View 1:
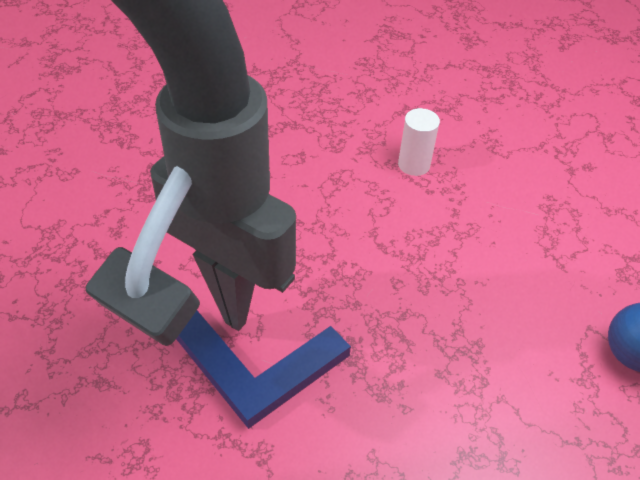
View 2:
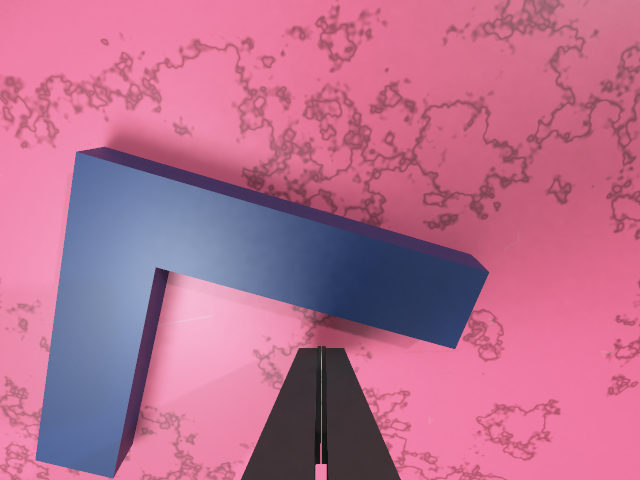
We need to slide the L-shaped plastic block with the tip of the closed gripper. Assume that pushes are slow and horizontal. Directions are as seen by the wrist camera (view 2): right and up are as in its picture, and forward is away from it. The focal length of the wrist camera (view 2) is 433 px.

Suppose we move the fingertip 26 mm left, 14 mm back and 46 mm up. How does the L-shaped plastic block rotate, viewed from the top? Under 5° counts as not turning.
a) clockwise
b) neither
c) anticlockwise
c
